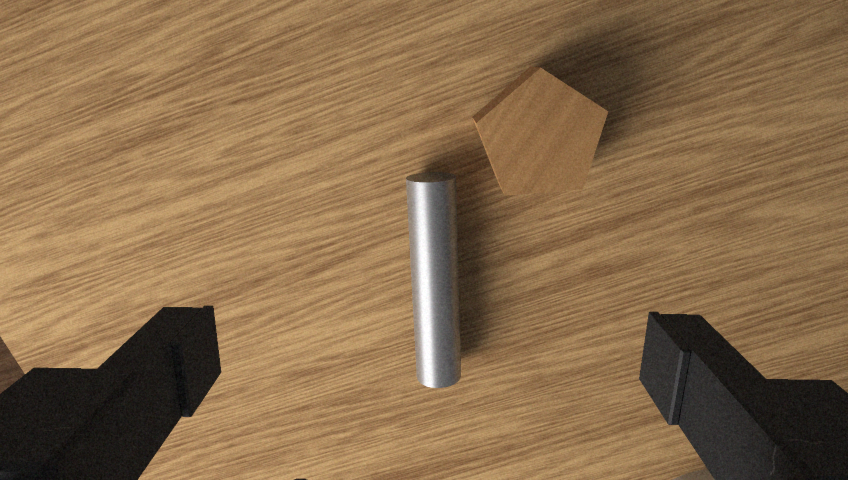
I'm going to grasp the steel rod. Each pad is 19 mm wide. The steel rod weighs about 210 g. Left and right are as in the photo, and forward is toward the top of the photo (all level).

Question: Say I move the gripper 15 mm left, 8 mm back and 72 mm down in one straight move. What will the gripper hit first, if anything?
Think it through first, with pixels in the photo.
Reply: Path of the gripper's tip: (429, 342) to (391, 267)
Height above the table: 104 mm to 32 mm
Nothing is in the way.
Answer: Nothing

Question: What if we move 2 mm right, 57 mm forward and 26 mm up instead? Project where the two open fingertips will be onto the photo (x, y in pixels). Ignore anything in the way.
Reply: (133, 113) and (747, 119)

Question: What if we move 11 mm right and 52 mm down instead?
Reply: (306, 265) and (619, 269)

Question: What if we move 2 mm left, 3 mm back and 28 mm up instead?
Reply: (162, 417) and (683, 426)

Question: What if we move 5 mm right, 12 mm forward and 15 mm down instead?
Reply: (252, 271) and (646, 277)

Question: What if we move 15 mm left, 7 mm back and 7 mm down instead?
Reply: (174, 350) and (571, 356)

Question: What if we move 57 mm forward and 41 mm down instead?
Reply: (248, 90) and (615, 94)

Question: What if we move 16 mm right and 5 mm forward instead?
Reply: (282, 321) and (713, 327)
